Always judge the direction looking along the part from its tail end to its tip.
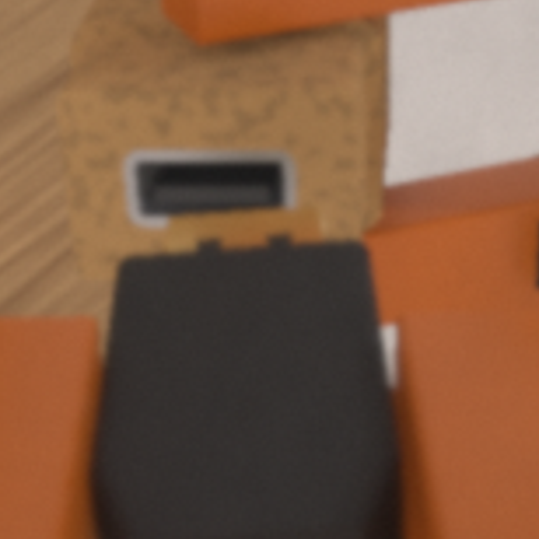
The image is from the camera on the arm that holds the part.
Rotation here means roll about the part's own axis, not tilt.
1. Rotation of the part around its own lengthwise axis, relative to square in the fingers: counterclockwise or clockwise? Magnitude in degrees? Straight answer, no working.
Counterclockwise, 4°

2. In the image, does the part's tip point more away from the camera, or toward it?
Away
